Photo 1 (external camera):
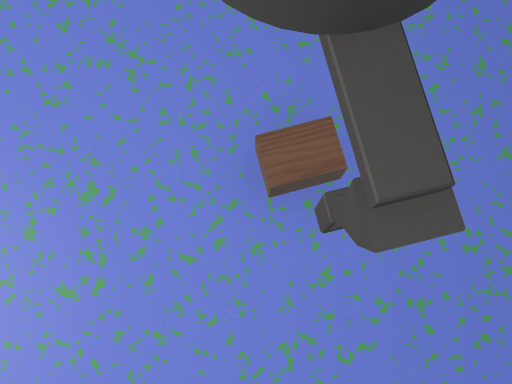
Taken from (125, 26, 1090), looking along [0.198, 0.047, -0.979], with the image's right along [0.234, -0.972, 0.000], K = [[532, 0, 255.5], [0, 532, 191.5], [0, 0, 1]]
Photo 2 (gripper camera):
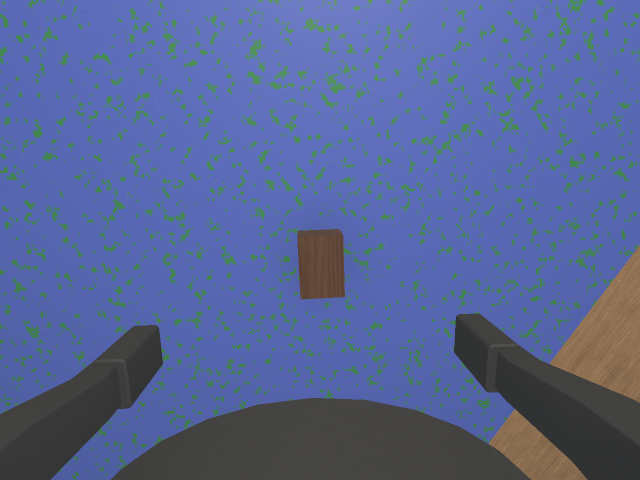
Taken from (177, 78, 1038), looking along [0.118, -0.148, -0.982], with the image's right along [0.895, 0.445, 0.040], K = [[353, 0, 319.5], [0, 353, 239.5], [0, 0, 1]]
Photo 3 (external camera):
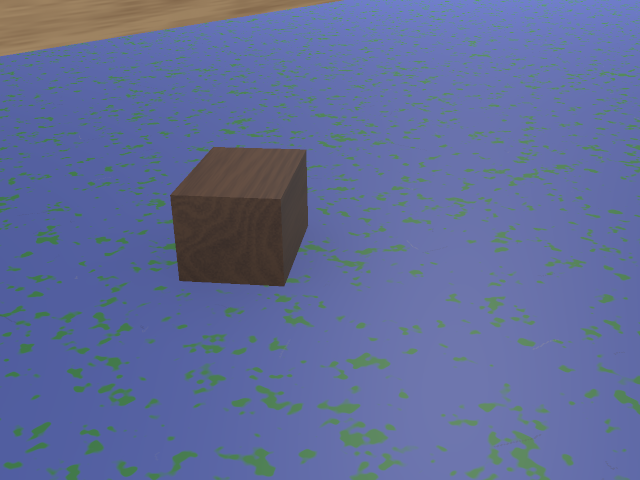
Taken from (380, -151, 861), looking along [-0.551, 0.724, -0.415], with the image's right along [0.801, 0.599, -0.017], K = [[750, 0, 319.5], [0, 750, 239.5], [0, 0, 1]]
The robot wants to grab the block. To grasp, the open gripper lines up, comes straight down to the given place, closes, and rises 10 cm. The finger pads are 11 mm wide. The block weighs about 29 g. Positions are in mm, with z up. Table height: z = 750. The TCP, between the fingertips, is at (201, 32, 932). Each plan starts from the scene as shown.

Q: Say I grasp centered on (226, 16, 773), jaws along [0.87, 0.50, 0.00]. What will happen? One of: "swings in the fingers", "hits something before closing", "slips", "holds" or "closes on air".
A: holds

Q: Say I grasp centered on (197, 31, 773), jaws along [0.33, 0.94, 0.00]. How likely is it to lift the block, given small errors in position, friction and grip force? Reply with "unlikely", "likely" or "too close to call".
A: unlikely

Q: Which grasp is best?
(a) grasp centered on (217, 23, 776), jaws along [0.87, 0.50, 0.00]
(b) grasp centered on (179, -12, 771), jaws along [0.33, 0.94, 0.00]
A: (a)

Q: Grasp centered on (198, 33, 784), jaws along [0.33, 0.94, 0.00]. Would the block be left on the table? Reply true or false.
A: true

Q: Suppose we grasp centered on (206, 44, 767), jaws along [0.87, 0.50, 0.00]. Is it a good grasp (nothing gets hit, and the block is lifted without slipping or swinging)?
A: Yes.

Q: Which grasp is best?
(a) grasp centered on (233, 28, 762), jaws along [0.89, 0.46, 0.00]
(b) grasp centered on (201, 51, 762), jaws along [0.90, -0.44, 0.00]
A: (a)

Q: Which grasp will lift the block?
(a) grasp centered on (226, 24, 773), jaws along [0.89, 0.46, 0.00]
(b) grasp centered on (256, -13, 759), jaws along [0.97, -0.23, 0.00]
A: (a)

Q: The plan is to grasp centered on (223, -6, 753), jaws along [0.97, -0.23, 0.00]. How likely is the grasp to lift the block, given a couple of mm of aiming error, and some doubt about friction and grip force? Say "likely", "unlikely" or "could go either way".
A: unlikely

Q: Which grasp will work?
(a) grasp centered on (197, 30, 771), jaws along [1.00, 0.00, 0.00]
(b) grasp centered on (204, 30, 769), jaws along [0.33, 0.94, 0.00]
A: (a)
